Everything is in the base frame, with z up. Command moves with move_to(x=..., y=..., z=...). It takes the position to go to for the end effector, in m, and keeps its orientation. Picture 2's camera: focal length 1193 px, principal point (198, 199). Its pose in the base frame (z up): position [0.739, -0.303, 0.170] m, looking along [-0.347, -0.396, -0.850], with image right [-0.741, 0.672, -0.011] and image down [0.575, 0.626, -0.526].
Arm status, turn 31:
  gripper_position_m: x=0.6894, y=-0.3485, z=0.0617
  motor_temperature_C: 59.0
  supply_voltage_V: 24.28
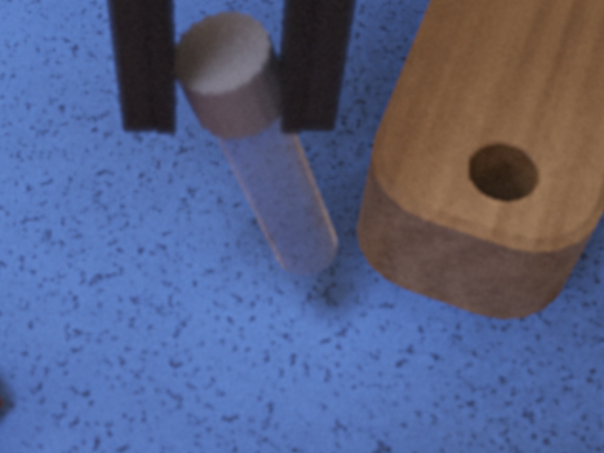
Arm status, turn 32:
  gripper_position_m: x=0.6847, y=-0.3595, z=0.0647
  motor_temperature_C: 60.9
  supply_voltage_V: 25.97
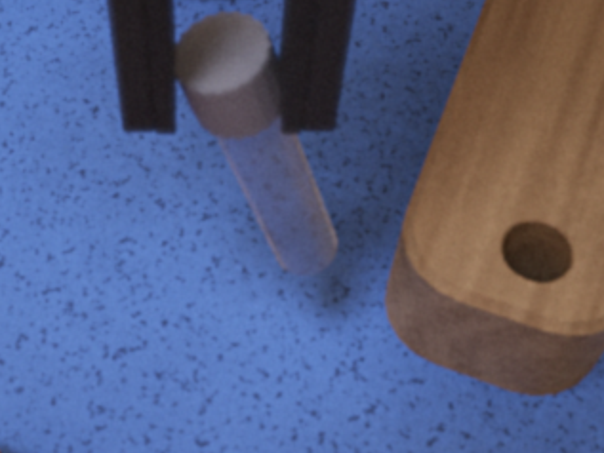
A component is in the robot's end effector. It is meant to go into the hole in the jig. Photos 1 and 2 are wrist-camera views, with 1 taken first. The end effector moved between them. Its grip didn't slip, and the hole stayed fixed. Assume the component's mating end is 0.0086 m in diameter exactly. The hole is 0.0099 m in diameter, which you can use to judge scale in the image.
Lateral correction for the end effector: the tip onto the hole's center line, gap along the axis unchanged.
move_to(x=0.6583, y=-0.3397, z=0.0647)
